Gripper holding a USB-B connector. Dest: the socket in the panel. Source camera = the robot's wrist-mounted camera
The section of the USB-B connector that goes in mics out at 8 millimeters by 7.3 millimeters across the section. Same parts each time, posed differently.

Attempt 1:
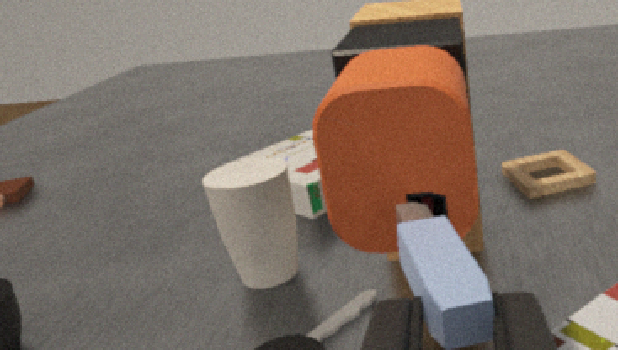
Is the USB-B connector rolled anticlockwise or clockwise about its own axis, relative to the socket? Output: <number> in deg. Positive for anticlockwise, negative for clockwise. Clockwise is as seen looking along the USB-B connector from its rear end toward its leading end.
-4

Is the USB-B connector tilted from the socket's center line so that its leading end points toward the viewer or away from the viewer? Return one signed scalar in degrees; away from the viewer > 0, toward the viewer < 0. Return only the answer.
4

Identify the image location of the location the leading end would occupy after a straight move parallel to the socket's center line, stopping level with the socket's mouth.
(412,212)

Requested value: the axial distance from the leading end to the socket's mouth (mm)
3

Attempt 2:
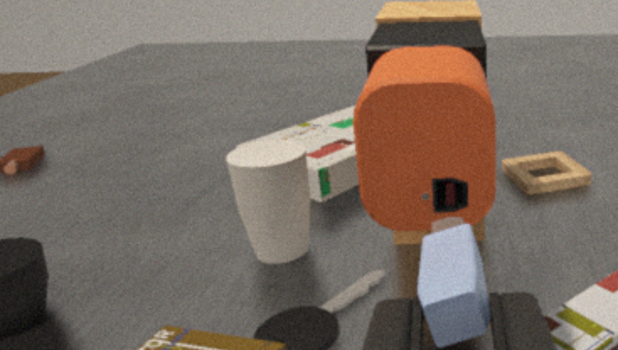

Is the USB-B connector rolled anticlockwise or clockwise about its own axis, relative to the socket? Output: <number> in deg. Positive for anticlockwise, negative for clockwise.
15

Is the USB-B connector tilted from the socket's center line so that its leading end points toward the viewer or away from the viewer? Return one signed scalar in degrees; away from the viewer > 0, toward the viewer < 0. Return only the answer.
10

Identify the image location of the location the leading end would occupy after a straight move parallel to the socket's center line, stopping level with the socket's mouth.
(450,201)

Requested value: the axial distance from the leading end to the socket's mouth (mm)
18

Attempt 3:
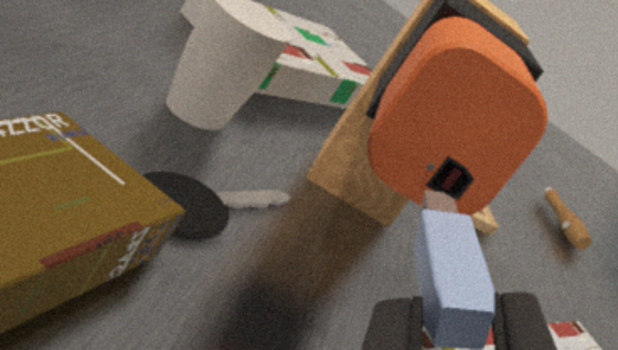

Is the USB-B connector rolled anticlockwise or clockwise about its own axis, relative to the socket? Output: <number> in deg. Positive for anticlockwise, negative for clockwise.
23

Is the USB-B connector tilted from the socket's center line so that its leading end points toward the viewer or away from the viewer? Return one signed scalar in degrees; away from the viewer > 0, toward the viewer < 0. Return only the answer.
-1

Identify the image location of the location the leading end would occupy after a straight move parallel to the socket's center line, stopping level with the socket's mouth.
(436,183)

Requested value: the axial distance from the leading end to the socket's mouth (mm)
13

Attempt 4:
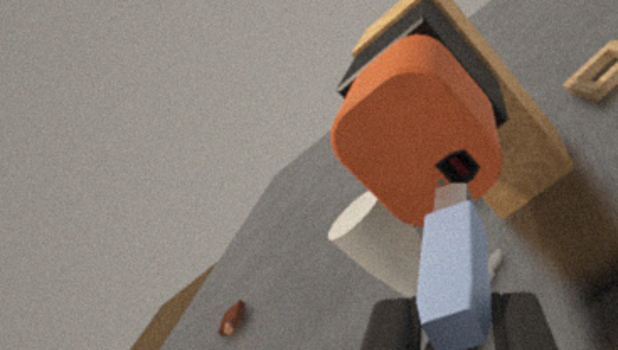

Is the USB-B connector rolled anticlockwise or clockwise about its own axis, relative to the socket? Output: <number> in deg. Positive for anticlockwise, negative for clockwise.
-18

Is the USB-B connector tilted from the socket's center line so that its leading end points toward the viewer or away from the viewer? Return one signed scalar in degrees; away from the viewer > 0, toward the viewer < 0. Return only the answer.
-2

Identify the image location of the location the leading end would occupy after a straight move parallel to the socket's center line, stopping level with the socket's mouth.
(455,159)

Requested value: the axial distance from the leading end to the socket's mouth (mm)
23

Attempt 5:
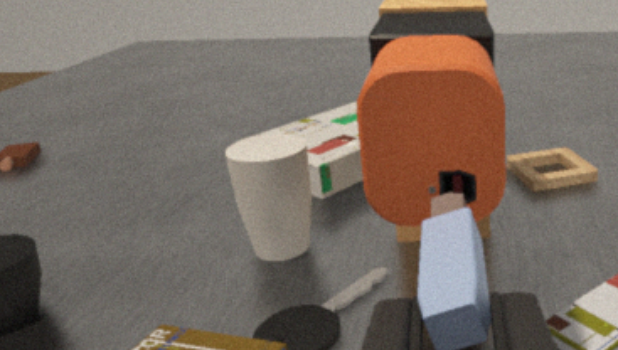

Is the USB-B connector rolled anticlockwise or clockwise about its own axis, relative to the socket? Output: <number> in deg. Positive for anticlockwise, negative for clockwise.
16

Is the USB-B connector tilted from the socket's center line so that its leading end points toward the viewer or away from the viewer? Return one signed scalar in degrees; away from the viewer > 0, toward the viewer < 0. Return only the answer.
0

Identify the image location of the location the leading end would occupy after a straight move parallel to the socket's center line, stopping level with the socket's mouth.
(450,187)

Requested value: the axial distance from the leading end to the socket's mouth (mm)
12
